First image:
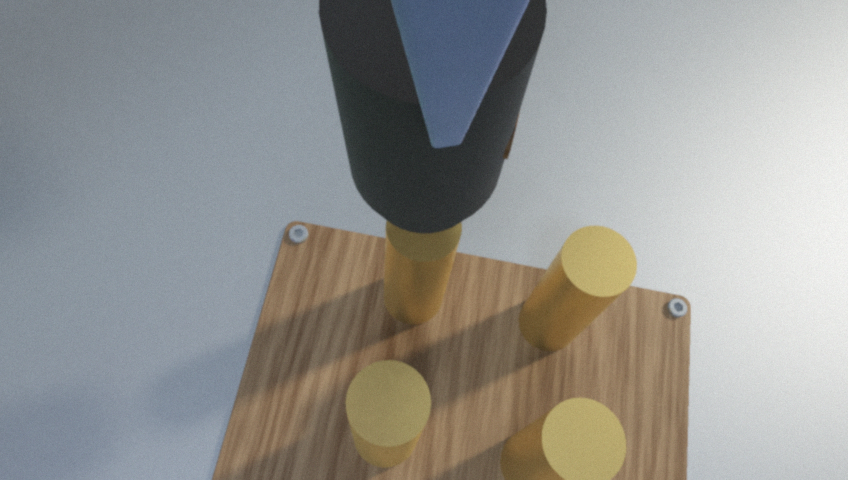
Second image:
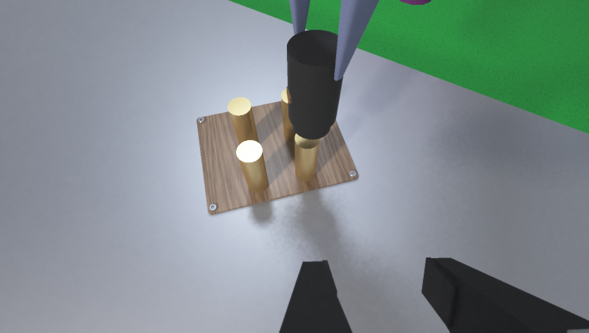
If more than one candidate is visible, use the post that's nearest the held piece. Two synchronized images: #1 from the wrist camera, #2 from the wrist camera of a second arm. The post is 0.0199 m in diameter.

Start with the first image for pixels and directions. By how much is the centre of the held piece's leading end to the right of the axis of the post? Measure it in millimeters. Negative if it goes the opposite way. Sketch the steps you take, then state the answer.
Leading end at x=424, y=178, post at x=424, y=226
Gap along the axis ≈ 20.4 mm
Pushed straight on, it lands at x=419, y=215
Its miss has a component of 5.9 px to the left
Scale that way ≈ 3.82 px/mm
Offset = 5.9 / 3.82 = 1.5 mm
So: -1.5
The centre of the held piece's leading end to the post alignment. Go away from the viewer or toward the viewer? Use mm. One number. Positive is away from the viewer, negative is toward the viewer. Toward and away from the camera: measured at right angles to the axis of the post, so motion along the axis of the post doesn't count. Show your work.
The first image: leading end at x=424, y=178, post at x=424, y=226
The second image: leading end at x=311, y=125, post at x=307, y=138
Let g be the gap along the axis, d the offset away from the first image's camera, and s the offset to the right in the first image
s ≈ -1.5 mm
In the first image it looks 11.1 mm out along the axis: 0.42 g + 0.91 d + 0.01 s = 11.1
In the second image it looks 9.7 mm out along the axis: 0.56 g - 0.77 d - 0.3 s = 9.7
Solving: g = 20.4 mm, d = 2.8 mm
So: -2.8
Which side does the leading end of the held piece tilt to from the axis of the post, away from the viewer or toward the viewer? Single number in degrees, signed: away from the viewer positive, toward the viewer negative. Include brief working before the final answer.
If it were straight, the held piece would be seen about 29° from end-on
It's seen about 24° from end-on
Its upper end leans 29 - 24 = 5° toward the viewer, so its leading end points away from the viewer
So: 5
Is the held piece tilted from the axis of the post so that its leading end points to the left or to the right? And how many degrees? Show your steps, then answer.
Leading end at x=424, y=178
20 mm back along its center line: x=426, y=139
If it were straight, that would be at x=431, y=132
The difference has a component of 3.3 px to the left
At about 4.83 px/mm, that's 3.3 / 4.83 = 0.7 mm
Its upper end leans asin(0.7 / 20) = 2° that way, so its leading end points to the right
So: right, 2°
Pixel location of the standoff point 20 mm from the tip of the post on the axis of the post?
x=429, y=191
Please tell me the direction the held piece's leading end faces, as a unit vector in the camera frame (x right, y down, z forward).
[-0.02, 0.32, 0.95]
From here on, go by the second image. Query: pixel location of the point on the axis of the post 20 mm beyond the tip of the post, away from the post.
x=308, y=122
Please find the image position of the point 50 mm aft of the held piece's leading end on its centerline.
x=315, y=67
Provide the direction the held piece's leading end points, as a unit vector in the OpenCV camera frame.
[-0.01, 0.56, 0.83]
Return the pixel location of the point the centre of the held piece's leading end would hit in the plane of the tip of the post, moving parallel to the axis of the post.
x=310, y=140
